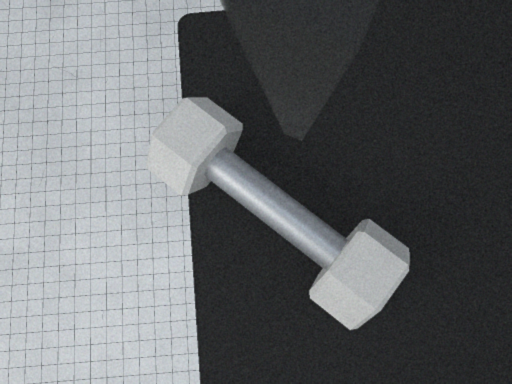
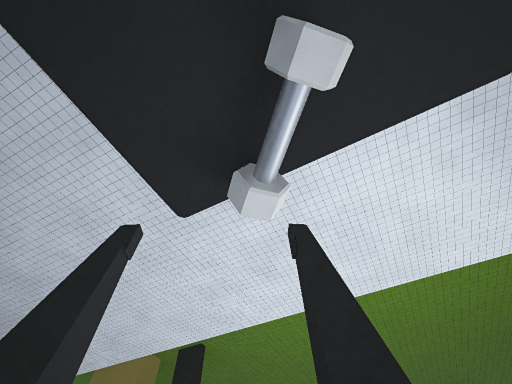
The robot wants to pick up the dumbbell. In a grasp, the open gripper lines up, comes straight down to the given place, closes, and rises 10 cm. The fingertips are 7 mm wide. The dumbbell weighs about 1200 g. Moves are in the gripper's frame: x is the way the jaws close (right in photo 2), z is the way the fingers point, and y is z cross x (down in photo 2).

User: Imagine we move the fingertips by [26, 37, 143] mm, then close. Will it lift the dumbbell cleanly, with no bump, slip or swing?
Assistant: No
